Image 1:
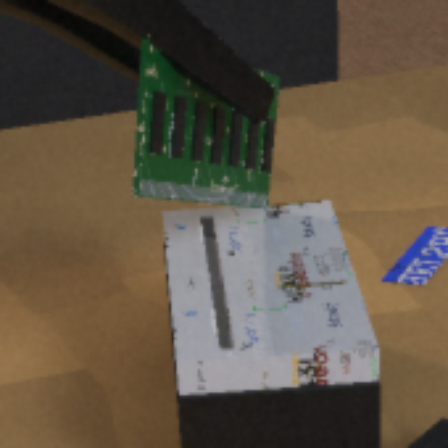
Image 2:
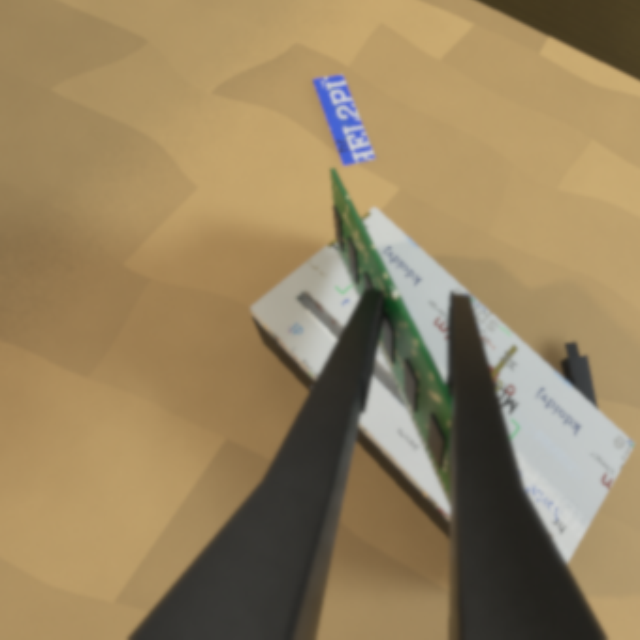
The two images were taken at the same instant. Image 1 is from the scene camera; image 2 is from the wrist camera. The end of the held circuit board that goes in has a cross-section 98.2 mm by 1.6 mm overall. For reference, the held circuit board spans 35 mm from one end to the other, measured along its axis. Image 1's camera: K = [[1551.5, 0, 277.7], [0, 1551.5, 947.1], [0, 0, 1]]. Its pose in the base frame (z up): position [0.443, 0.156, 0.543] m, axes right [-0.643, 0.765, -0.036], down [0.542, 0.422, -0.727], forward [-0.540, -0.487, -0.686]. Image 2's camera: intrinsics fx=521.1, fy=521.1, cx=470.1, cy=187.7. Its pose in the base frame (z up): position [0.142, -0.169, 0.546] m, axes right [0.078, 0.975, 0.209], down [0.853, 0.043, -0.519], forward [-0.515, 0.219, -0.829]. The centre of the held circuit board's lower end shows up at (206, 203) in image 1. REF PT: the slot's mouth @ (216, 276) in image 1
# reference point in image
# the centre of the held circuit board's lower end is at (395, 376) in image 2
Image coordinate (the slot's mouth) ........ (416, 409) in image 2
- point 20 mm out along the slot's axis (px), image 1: (211, 201)
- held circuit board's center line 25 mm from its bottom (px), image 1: (214, 101)
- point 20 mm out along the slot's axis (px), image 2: (425, 396)
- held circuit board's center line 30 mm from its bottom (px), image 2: (395, 306)
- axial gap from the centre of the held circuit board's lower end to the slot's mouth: 17 mm
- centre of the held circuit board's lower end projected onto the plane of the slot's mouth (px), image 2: (390, 388)
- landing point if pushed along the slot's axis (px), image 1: (210, 264)
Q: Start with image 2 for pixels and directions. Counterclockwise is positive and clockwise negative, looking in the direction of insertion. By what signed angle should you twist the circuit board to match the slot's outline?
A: +25°
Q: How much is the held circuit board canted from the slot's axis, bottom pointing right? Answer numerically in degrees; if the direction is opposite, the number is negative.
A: 6
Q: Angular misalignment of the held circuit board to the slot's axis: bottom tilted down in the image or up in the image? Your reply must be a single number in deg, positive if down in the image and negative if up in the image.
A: 18
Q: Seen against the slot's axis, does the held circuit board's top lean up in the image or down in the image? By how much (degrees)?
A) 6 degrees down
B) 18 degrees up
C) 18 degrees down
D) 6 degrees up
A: B
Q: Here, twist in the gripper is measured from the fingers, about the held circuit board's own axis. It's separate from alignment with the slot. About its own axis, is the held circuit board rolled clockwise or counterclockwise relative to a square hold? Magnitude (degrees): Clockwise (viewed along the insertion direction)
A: counterclockwise, 27 degrees
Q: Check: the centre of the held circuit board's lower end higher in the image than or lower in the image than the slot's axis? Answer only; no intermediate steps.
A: higher
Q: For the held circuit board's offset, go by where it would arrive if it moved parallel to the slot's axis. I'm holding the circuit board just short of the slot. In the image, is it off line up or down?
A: up
